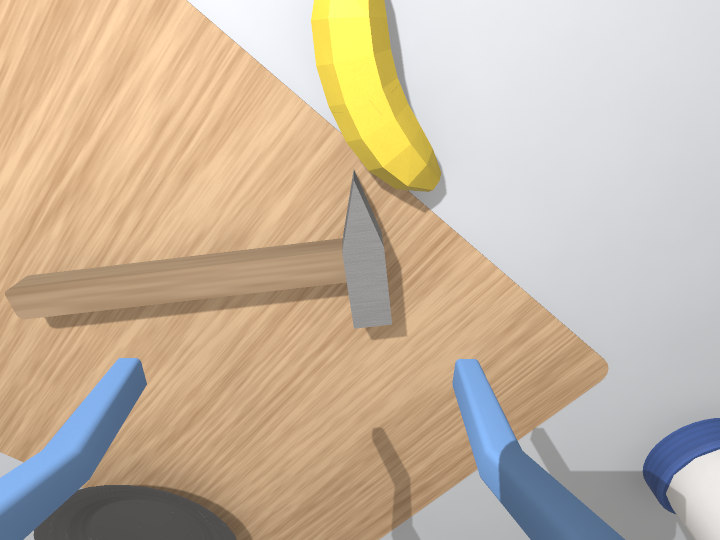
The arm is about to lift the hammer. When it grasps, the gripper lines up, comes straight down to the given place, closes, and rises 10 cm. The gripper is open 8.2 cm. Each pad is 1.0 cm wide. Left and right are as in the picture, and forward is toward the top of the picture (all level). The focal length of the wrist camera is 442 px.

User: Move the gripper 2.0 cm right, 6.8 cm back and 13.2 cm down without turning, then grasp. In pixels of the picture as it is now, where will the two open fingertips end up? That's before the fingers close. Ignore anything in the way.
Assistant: (294, 315) and (431, 316)

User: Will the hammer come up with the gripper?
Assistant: Yes

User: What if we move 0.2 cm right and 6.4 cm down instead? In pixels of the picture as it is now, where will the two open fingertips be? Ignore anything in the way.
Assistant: (215, 264) and (424, 266)

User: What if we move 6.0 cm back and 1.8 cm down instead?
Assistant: (201, 468) and (427, 467)

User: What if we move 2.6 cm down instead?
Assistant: (178, 317) and (436, 318)

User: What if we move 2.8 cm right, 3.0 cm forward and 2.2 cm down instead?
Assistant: (255, 234) and (548, 236)

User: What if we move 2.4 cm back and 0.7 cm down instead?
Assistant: (171, 417) and (441, 417)

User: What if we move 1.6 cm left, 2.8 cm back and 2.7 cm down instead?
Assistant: (147, 384) and (384, 384)
